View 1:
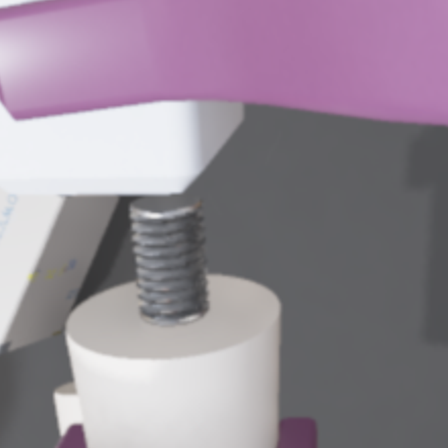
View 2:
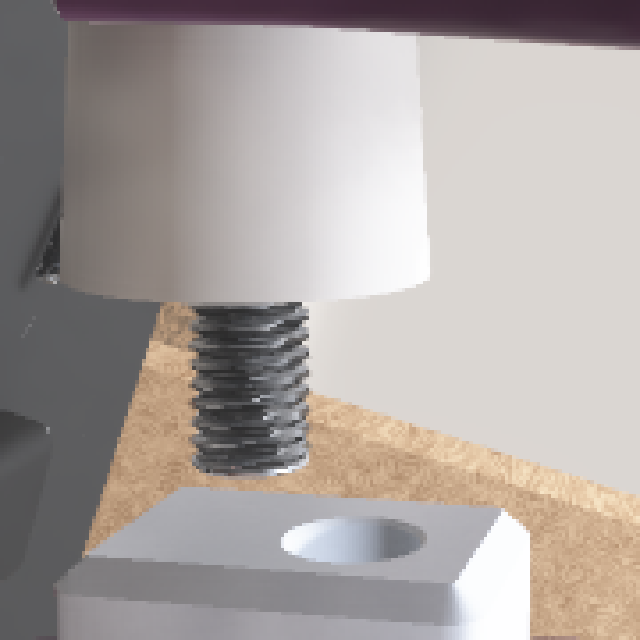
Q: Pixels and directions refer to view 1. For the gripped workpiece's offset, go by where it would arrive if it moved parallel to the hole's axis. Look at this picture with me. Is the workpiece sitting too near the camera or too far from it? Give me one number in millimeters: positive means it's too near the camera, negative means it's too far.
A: -8 mm
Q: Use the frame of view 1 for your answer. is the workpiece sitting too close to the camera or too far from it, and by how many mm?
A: too far from the camera, 8 mm
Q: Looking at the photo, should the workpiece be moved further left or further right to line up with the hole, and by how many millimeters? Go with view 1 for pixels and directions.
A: Further left, 4 mm
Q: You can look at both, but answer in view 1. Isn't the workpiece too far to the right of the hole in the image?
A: Yes
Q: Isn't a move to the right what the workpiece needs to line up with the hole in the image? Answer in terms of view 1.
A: No
